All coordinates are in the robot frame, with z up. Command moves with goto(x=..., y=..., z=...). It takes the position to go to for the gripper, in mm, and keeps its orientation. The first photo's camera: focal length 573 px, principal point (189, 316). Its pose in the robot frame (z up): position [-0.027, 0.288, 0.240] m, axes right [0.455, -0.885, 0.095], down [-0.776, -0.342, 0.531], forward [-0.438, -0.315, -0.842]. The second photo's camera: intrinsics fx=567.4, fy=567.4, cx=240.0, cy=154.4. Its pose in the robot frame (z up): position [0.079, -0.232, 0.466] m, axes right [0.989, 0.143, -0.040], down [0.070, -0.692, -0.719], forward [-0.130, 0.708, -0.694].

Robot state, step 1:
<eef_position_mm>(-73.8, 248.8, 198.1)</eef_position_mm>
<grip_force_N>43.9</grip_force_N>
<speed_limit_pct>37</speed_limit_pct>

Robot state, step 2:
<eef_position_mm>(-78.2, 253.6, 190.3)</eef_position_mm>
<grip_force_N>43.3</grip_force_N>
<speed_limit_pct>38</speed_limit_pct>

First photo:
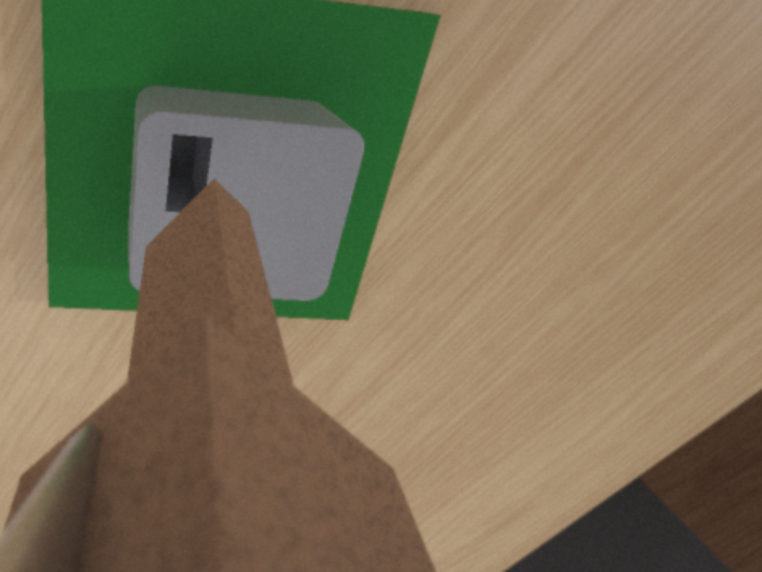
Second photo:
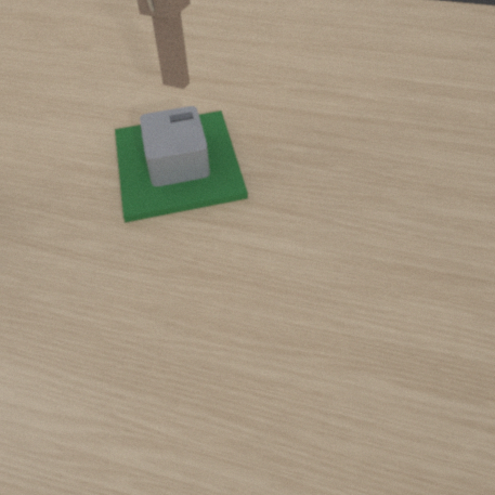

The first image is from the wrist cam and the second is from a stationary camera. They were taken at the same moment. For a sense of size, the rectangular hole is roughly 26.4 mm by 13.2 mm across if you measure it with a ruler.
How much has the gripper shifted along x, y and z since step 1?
(-4.4, 4.8, -7.8)

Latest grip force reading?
43.3 N
